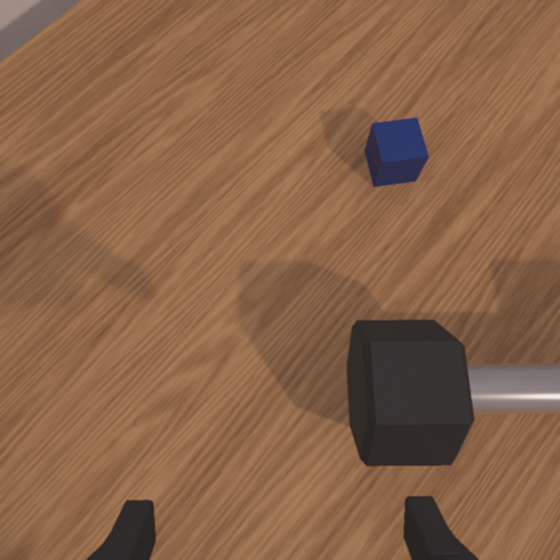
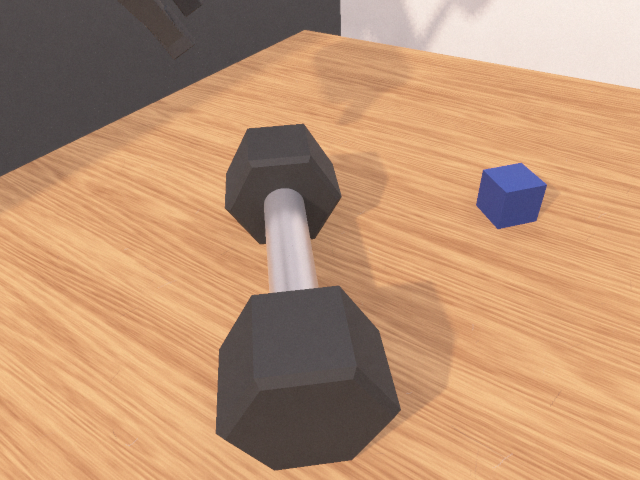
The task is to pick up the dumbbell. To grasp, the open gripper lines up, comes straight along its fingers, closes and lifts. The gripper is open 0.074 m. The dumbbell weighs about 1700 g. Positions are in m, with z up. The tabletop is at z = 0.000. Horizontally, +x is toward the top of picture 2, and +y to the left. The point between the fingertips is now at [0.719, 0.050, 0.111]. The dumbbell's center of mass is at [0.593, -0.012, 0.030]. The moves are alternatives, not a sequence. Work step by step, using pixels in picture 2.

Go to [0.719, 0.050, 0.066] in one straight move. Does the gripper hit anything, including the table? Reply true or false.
Path of the gripper's tip: [190, 27] to [203, 96]
Height above the table: 0.111 m to 0.066 m
Nothing is in the way.
Answer: false

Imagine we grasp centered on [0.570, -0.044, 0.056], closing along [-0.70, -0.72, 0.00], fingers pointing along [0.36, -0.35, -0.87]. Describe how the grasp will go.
Open fingertips: [299, 216] and [424, 288]
Their height above the table: 0.056 m
Way in: clear.
Between the pads: nothing. They close 0.014 m to the side of it.
Answer: The fingers miss it, and close on air.
